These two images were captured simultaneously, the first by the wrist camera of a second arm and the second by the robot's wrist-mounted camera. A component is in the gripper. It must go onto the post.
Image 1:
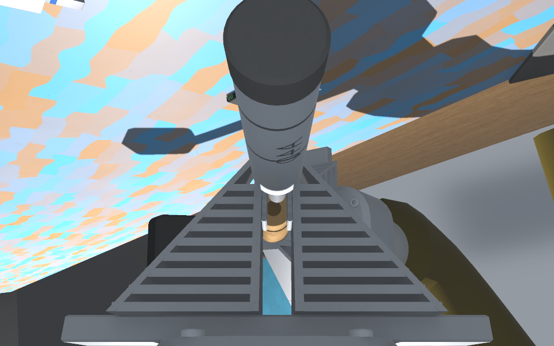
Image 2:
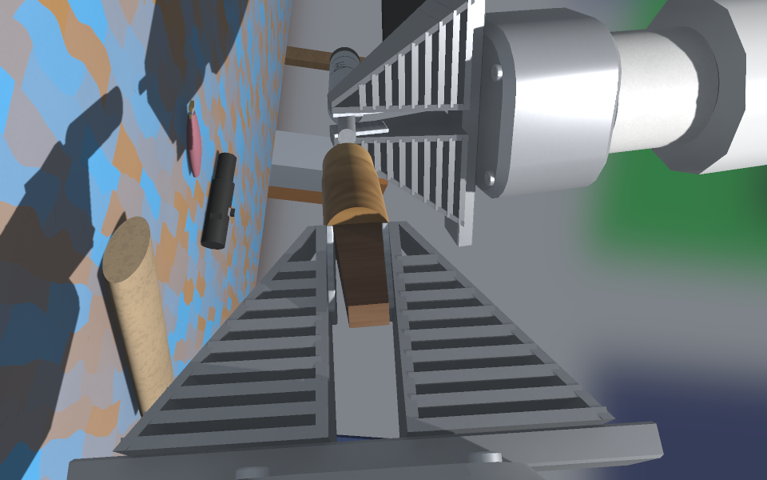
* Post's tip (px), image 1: [276, 194]
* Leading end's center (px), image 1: [273, 208]
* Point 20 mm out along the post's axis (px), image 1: [276, 205]
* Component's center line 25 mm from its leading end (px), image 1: [273, 221]
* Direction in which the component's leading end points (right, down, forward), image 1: [0.00, -0.30, -0.95]
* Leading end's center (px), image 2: [347, 166]
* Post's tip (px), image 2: [347, 137]
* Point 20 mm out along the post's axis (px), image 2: [347, 163]
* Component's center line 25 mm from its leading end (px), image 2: [353, 208]
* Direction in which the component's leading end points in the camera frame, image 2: [-0.11, -0.49, 0.86]
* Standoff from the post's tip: 25.1 mm
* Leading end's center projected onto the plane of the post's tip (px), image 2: [346, 133]
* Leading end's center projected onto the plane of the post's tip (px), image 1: [272, 194]
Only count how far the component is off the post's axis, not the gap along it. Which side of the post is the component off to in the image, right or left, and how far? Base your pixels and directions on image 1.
Left, 1.4 mm
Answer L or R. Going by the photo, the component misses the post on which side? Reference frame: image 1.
L
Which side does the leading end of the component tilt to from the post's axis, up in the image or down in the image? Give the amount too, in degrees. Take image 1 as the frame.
2.6° up
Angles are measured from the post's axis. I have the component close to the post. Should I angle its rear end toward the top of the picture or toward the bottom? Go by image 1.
Top
